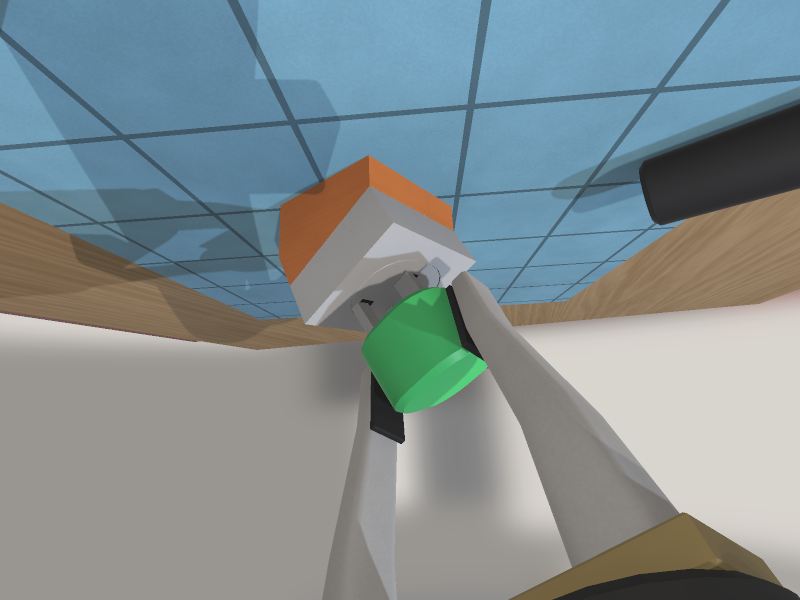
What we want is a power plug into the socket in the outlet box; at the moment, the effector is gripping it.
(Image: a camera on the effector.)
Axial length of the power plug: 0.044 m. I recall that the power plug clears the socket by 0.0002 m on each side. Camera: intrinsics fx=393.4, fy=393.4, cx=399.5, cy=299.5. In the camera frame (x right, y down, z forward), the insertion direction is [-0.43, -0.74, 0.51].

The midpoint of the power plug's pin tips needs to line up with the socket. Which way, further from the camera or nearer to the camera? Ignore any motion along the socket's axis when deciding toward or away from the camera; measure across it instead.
further
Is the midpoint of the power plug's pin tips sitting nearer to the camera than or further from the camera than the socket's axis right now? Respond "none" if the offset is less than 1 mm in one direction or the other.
nearer
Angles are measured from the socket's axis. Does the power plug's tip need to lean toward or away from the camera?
It needs to lean away from the camera.
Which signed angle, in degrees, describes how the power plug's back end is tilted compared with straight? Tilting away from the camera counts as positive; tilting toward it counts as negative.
+5°
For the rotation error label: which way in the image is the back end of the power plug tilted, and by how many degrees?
Right, 5°
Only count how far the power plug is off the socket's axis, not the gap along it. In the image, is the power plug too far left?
Yes
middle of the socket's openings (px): (397, 293)
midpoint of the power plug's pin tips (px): (390, 291)
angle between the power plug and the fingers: 38°
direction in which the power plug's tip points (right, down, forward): [-0.52, -0.73, 0.44]
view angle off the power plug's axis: 62°
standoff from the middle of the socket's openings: 1.4 mm
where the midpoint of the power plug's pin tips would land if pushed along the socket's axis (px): (389, 288)
